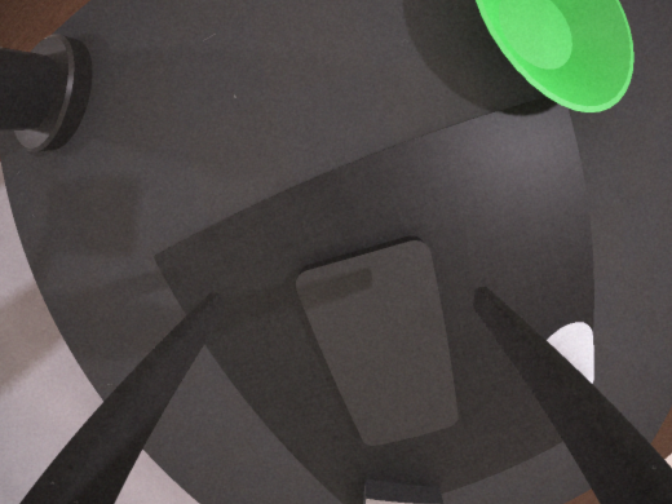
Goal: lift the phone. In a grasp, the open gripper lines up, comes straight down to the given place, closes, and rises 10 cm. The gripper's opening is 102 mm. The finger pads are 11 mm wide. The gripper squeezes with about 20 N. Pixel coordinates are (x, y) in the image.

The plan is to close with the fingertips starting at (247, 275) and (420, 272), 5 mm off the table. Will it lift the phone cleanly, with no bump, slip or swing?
No.
